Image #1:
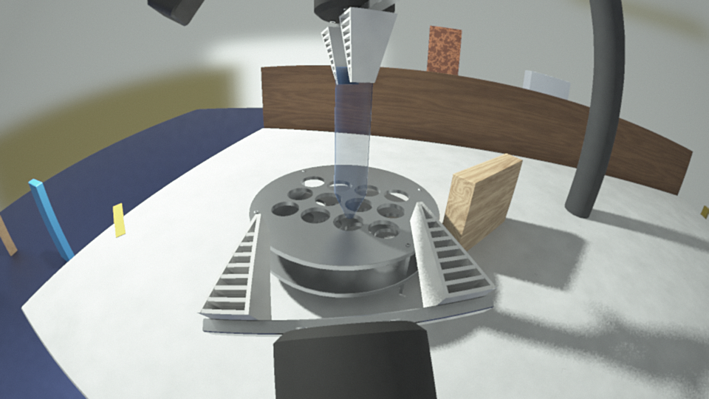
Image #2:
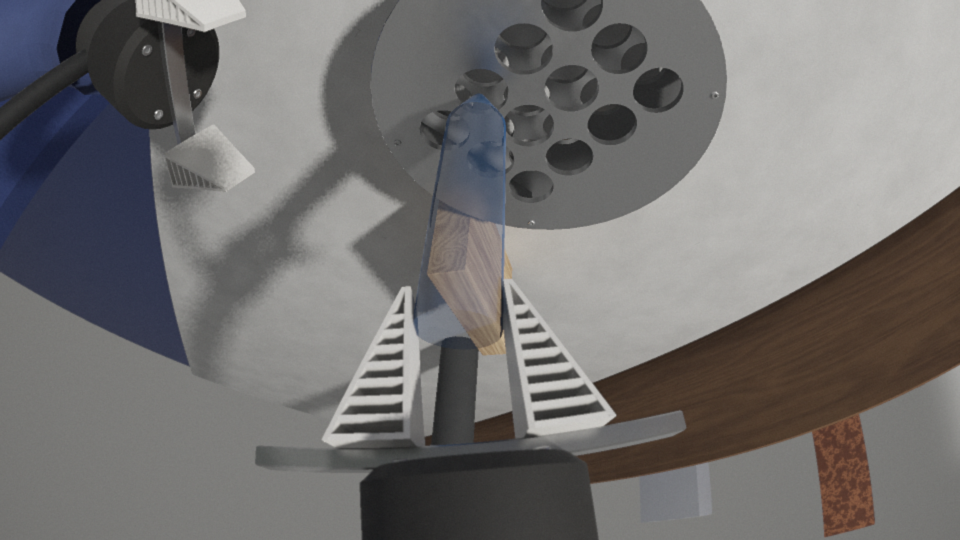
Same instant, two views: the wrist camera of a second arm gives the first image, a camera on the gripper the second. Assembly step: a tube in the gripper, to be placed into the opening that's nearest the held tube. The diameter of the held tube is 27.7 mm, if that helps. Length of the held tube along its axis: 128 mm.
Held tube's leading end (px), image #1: (349, 216)
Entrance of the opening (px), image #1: (348, 221)
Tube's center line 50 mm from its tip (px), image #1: (351, 164)
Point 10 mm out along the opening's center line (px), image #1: (348, 212)
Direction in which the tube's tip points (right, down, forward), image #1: [-0.04, 0.88, 0.48]
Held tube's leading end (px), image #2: (478, 99)
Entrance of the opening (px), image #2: (481, 92)
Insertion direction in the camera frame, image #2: [0.06, -0.82, 0.57]
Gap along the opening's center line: 6.2 mm
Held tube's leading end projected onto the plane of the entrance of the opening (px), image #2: (479, 93)
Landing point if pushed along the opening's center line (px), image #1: (349, 222)

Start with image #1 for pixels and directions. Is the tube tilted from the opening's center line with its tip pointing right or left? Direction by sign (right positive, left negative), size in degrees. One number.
0

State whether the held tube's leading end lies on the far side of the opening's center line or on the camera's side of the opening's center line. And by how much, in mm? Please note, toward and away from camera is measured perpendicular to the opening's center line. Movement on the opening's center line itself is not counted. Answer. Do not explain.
Camera's side, 0.7 mm

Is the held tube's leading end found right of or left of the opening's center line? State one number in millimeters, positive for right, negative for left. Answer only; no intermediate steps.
+0.8

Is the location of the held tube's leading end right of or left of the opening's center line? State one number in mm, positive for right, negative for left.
+0.8

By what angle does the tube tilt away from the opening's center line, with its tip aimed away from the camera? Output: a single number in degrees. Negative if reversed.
-1

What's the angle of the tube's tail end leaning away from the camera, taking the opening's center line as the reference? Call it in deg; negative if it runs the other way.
+1

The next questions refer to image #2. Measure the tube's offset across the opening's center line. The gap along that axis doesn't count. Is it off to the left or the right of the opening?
left
